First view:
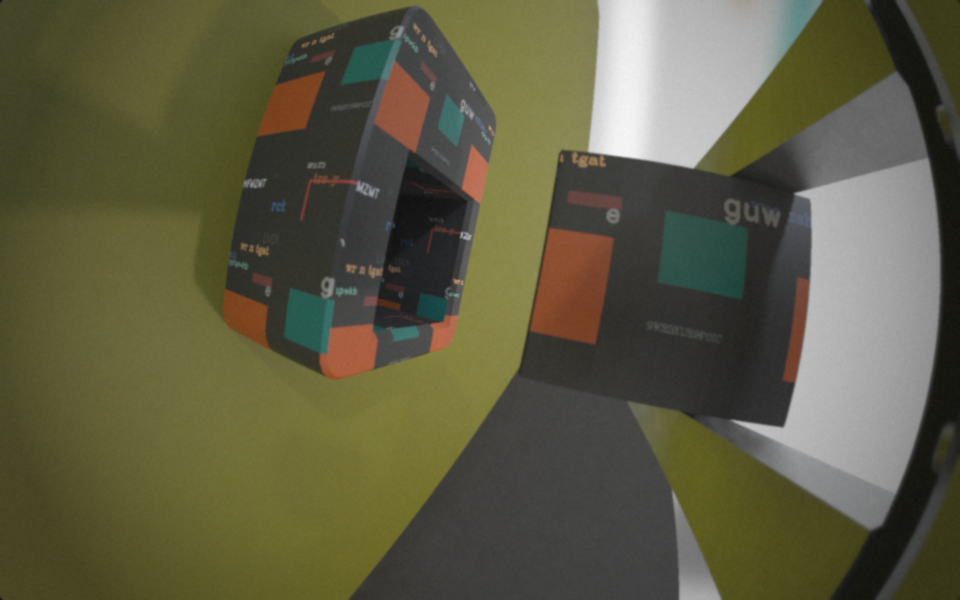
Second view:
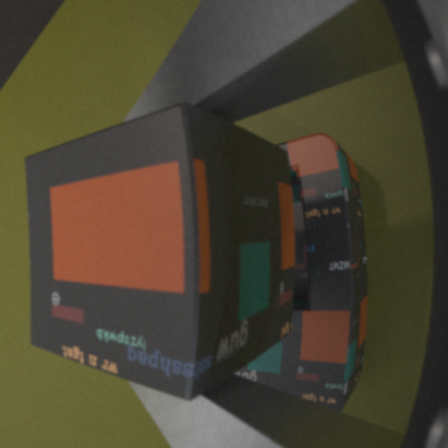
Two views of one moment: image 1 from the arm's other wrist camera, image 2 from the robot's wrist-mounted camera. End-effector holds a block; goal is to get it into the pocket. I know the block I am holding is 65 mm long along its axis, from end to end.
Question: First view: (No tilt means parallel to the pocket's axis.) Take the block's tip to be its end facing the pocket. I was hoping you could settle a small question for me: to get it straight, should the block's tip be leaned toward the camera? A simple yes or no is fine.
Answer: Yes
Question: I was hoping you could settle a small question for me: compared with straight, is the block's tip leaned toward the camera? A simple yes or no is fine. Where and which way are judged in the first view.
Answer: No
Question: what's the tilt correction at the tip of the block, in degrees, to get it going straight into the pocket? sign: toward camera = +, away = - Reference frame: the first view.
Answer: +1.6°
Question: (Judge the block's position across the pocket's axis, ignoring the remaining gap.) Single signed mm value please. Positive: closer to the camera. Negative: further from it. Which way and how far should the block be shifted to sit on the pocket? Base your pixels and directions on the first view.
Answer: -10.1
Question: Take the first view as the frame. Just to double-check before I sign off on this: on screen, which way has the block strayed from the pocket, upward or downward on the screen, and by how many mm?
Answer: Upward, 0.8 mm
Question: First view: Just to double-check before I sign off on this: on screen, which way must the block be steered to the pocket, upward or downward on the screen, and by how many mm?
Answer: Downward, 0.8 mm
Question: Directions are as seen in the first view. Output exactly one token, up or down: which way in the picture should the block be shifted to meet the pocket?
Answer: down
